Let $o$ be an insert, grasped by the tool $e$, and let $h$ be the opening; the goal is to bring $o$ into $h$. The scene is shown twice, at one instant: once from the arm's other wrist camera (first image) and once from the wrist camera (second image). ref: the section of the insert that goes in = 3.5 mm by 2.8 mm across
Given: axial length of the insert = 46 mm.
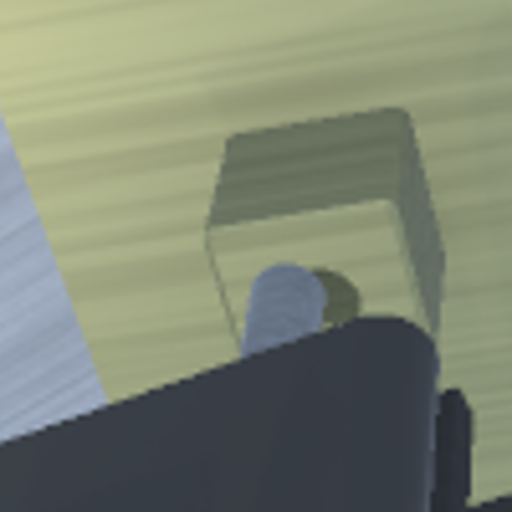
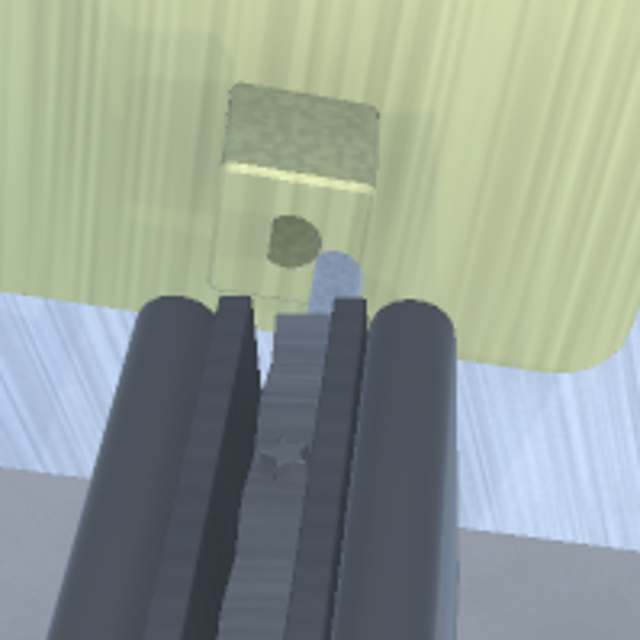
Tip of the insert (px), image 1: [288, 293]
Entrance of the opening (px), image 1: [321, 304]
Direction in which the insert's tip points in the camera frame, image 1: [0.01, -0.68, 0.73]
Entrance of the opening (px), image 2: [289, 241]
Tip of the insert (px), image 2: [334, 273]
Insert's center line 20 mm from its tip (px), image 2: [303, 483]
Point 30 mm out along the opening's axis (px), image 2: [261, 572]
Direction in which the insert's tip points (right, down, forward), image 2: [0.01, -0.68, 0.73]
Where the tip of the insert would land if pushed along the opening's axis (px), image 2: [336, 241]
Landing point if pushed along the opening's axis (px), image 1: [295, 255]
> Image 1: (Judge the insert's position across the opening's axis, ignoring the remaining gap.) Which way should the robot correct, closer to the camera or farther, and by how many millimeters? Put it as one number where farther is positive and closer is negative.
+2.5 mm
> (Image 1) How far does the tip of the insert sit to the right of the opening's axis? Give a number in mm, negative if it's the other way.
-1.7
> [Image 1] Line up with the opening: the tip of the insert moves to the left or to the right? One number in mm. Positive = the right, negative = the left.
1.7
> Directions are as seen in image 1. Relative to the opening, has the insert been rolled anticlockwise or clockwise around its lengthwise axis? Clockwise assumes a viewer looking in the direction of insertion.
Anticlockwise
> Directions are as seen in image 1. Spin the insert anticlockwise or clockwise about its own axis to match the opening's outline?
Clockwise
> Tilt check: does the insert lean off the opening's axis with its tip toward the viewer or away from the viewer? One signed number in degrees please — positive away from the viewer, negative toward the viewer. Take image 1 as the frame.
-3
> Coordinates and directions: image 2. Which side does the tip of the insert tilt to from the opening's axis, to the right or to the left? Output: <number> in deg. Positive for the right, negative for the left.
3
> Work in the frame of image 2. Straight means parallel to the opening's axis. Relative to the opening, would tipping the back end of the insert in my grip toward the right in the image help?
Yes
